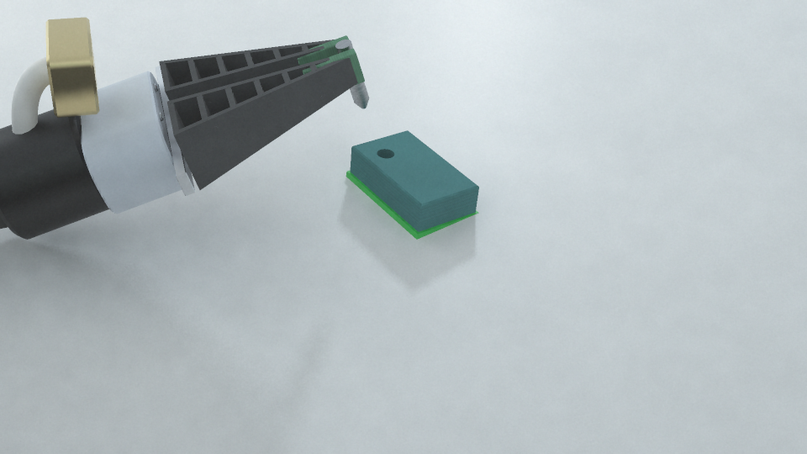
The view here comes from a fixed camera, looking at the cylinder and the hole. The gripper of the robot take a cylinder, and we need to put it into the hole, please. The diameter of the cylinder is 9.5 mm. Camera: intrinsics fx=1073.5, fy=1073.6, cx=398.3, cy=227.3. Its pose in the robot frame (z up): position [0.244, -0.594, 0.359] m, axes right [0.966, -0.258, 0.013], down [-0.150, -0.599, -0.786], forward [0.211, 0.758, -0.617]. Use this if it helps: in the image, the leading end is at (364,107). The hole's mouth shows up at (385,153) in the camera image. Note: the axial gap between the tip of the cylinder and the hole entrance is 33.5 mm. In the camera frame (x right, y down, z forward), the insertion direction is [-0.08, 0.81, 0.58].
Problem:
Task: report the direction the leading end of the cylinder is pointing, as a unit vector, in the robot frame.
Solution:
[0.26, -0.03, -0.97]
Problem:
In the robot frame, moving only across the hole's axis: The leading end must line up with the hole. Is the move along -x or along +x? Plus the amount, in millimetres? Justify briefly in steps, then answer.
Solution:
Move right ≈ 15.3 mm, along [0.96, -0.28, -0.07]
Move to the far side ≈ 4.2 mm, along [0.28, 0.96, -0.05]
x: 15.3 × 0.96 + 4.2 × 0.28 = 15.9 mm
Answer: 15.9 mm +x
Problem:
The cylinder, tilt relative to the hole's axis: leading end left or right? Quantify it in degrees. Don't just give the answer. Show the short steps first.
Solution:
Leading end at (364,107)
30 mm back along its center line: (350,65)
If it were straight, that would be at (367,62)
The difference has a component of 16.5 px left
At about 1.73 px/mm, that's 16.5 / 1.73 = 9.5 mm
Its back end leans asin(9.5 / 30) = 18° that way, so its leading end points right
Answer: 18° right
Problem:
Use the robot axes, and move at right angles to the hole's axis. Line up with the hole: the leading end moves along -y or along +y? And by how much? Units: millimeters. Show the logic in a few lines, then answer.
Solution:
Move right ≈ 15.3 mm, along [0.96, -0.28, -0.07]
Move to the far side ≈ 4.2 mm, along [0.28, 0.96, -0.05]
y: 15.3 × -0.28 + 4.2 × 0.96 = -0.3 mm
Answer: 0.3 mm -y
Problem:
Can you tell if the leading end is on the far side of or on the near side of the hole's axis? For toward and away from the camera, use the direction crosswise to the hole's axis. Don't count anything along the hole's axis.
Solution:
near side
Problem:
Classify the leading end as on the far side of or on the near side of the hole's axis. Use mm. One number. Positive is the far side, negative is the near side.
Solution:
-4.2
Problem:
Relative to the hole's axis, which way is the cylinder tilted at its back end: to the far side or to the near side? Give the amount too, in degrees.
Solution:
6° to the near side
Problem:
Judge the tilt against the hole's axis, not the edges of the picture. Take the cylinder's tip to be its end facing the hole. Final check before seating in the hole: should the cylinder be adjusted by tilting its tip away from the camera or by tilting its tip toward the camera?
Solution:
It should be adjusted by tilting its tip 6° toward the camera.
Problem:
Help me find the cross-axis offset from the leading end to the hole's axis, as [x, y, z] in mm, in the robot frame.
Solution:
[15.8, -0.2, -1.2]
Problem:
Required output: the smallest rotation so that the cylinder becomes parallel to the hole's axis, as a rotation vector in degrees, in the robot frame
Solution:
[0, 19, -1]
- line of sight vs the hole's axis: 59°
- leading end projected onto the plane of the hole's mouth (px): (360,155)
